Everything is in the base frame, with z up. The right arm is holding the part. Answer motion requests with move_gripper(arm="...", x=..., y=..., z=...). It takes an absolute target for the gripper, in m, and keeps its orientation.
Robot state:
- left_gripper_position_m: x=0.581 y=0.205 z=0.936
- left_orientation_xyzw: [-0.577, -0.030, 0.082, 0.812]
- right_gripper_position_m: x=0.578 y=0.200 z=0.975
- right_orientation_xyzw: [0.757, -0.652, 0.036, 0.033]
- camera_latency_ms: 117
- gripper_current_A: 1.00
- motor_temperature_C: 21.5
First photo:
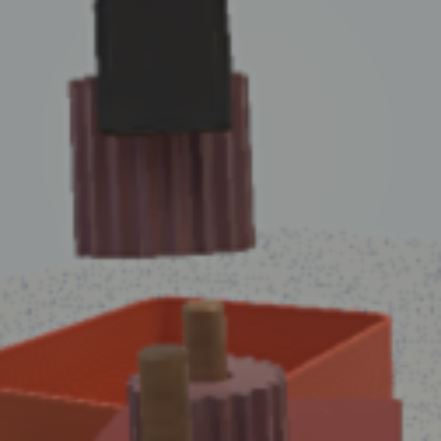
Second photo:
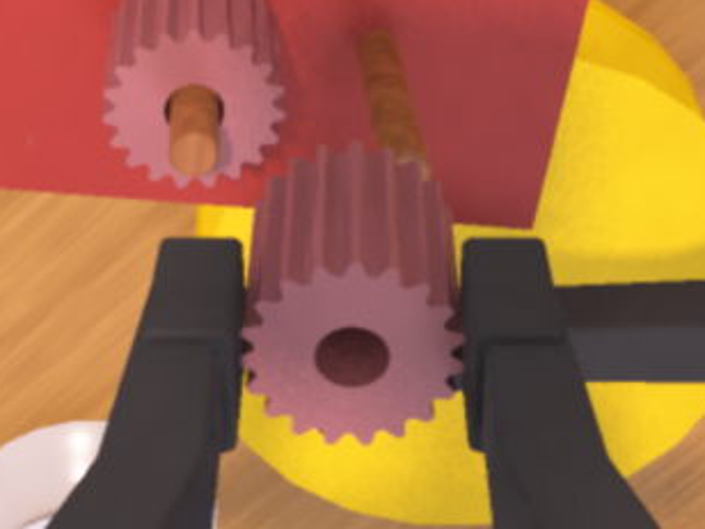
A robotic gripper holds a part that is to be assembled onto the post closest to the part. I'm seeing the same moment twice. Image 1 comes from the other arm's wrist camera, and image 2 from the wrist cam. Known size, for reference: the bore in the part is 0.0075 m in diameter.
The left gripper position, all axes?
x=0.581 y=0.205 z=0.936
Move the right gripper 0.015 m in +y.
move_gripper(arm="right", x=0.578, y=0.215, z=0.975)
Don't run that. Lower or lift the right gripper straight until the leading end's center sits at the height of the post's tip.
move_gripper(arm="right", x=0.578, y=0.200, z=0.965)
